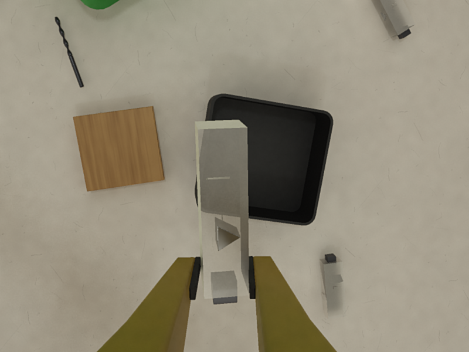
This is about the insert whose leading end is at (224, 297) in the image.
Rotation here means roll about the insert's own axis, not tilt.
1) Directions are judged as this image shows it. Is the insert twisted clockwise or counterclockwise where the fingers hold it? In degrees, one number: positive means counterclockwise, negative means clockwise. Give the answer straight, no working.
8
